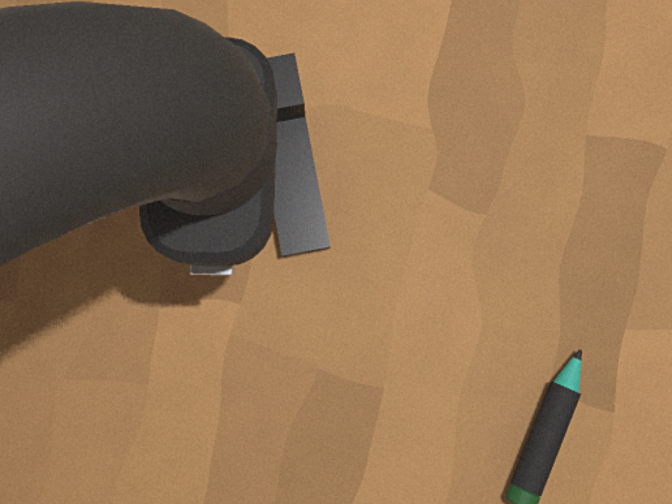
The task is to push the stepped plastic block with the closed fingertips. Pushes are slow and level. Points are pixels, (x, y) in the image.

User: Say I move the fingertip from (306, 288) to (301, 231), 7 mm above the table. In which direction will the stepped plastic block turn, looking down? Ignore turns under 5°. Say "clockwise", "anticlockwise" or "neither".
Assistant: neither
